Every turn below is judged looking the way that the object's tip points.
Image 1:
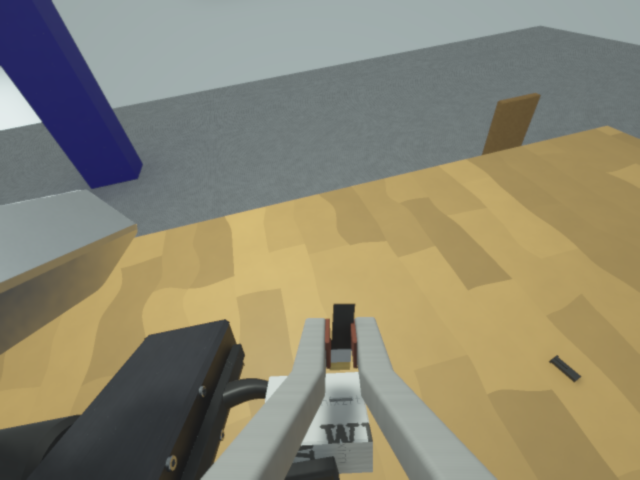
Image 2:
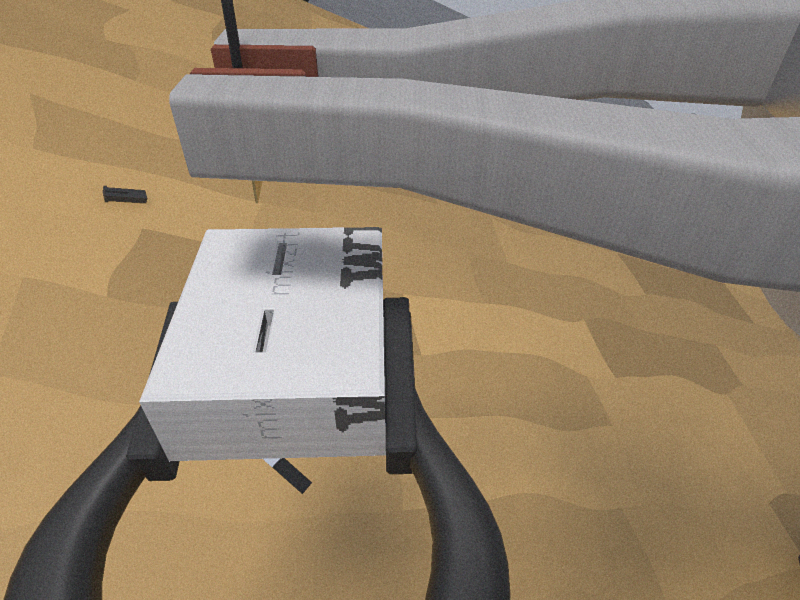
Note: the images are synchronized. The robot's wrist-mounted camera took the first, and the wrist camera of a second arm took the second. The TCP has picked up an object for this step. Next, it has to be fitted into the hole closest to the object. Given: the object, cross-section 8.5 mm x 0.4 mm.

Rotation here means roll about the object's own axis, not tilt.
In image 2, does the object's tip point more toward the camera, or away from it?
Away
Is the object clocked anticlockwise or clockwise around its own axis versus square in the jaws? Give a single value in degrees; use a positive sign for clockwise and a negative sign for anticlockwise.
-8
